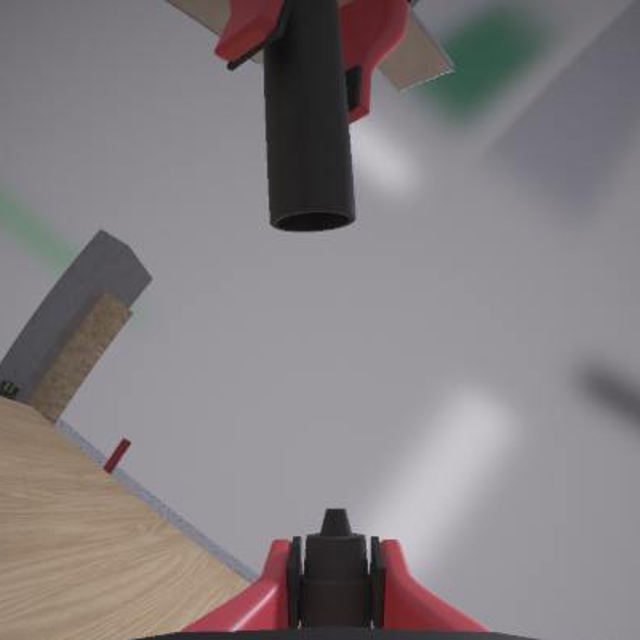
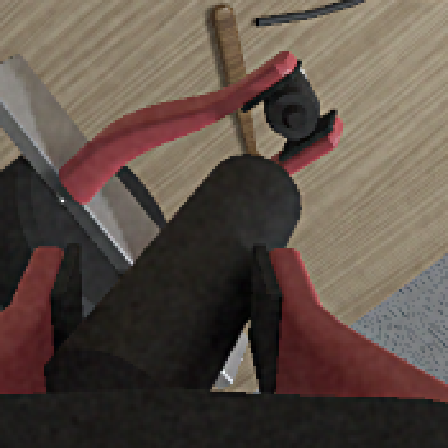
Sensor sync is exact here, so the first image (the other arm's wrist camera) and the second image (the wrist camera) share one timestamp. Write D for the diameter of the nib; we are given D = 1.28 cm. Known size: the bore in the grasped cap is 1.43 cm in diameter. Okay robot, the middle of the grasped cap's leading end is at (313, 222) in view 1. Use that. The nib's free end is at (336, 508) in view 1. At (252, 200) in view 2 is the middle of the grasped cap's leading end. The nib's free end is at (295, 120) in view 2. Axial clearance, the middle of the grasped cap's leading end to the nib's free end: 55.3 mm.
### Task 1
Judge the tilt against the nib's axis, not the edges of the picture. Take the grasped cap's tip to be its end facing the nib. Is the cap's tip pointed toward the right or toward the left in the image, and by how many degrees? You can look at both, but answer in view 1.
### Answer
Toward the right, 4°

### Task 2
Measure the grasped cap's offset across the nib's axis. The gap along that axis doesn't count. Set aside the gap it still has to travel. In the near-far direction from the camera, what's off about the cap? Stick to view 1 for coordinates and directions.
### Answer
It's too near the camera.

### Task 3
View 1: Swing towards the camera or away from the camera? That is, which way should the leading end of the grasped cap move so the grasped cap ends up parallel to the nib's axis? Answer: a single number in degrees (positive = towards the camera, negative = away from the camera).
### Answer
17

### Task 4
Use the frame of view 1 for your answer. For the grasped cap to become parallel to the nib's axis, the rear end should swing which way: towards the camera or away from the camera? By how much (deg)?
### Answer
Away, 17 degrees
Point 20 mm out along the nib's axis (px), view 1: (335, 406)
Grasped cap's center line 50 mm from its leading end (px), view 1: (301, 26)
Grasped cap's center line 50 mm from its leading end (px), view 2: (128, 382)
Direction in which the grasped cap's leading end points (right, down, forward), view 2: [0.36, -0.34, 0.87]
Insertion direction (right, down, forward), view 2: [0.09, -0.23, 0.97]
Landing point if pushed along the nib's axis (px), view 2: (250, 130)
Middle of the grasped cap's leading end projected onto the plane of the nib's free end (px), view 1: (310, 511)
